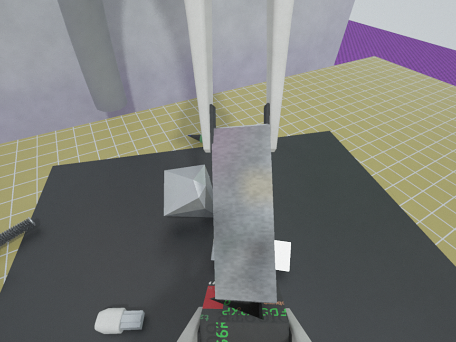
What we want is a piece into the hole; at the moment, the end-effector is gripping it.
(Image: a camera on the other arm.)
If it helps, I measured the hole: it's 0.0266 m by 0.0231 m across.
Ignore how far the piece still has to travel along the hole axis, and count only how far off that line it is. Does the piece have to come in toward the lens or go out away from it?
out

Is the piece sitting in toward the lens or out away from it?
in

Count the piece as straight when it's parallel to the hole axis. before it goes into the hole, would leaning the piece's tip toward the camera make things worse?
yes

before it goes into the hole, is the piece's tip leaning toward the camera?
yes

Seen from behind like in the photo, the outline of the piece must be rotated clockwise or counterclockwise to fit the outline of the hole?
clockwise

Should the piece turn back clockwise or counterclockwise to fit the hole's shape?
clockwise

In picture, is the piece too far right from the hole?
Yes
